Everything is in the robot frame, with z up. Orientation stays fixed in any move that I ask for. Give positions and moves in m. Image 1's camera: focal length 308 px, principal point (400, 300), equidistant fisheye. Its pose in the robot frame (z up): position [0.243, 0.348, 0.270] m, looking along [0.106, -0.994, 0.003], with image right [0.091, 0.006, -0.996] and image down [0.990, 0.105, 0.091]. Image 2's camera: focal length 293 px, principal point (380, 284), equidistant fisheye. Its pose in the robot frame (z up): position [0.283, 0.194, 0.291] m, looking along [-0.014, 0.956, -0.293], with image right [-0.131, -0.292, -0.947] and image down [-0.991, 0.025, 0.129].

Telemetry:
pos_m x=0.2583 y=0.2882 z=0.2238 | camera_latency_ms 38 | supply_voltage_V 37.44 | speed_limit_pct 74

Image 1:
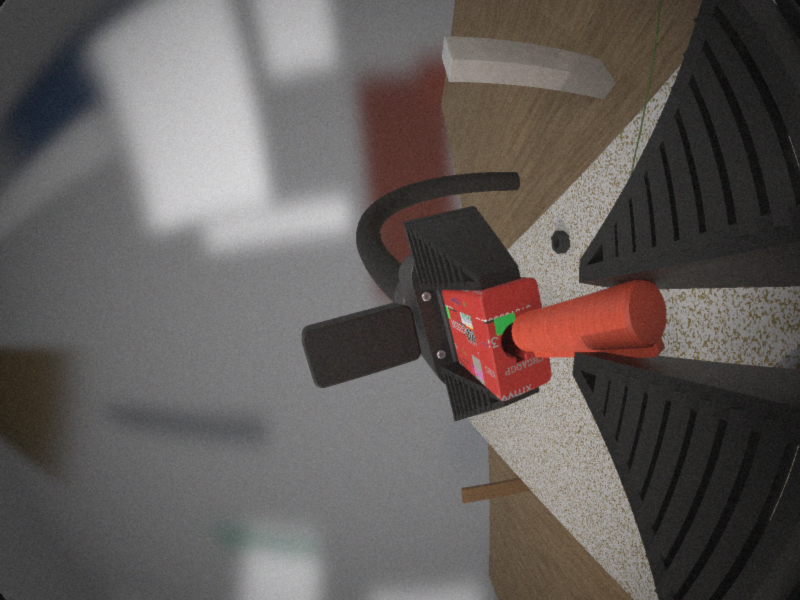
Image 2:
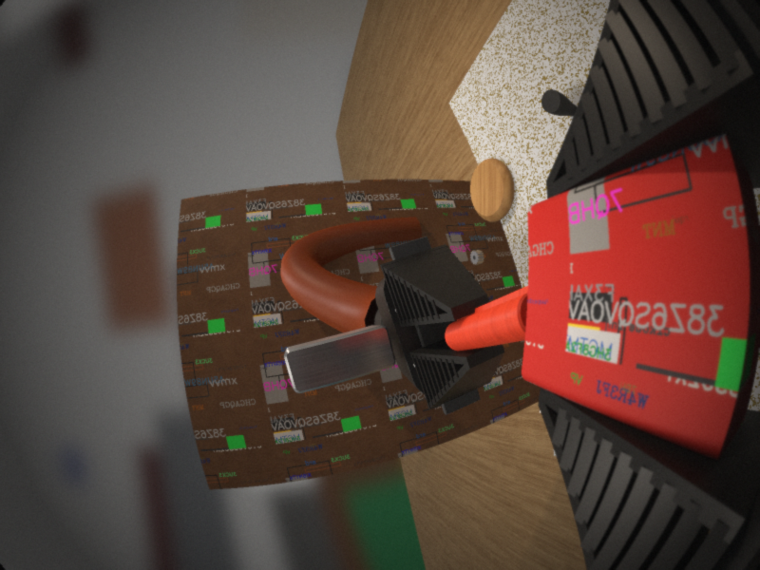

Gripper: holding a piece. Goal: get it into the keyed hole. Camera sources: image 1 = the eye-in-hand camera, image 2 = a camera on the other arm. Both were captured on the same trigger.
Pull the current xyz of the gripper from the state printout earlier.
x=0.2583 y=0.2882 z=0.2238
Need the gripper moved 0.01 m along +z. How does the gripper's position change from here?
x=0.0000 y=0.0000 z=0.0100
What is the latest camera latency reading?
38 ms
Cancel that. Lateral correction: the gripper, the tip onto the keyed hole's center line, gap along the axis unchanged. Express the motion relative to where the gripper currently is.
x=0.0048 y=-0.0001 z=-0.0009
